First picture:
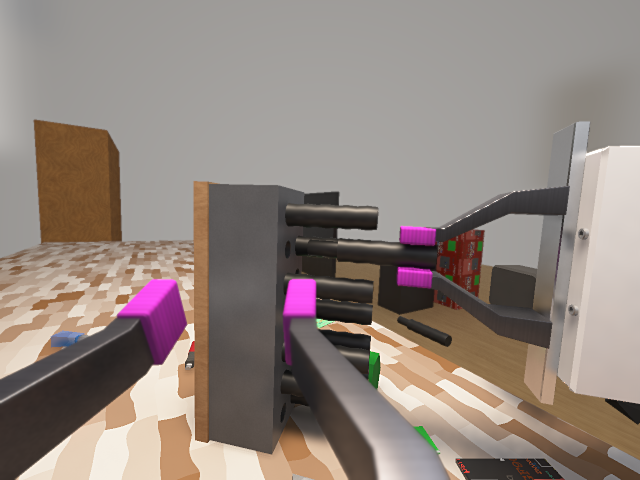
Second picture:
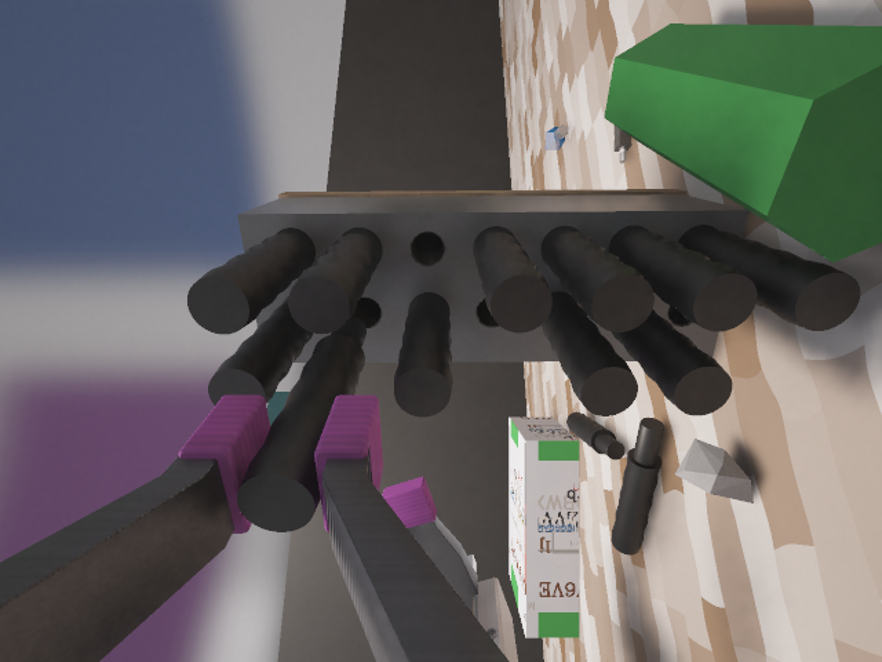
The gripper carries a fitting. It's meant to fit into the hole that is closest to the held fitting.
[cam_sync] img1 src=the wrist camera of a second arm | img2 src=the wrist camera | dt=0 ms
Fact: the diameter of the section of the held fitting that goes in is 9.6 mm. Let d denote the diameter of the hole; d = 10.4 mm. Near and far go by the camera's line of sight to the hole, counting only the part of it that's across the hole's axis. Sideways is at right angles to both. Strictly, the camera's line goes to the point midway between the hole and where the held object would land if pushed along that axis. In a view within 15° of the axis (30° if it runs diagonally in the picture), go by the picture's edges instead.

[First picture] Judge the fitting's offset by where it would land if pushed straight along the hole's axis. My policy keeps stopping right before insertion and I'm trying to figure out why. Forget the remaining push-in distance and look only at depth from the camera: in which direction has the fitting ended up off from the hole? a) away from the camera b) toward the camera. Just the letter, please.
b
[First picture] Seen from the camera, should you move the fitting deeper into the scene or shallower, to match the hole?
Deeper
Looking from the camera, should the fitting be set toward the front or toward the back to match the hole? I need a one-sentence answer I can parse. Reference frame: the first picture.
It should be set toward the back.
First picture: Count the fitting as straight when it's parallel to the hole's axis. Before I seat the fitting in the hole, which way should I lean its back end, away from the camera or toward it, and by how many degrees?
Away from the camera, by 1.6 degrees.
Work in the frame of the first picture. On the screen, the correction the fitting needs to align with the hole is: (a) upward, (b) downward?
(b) downward
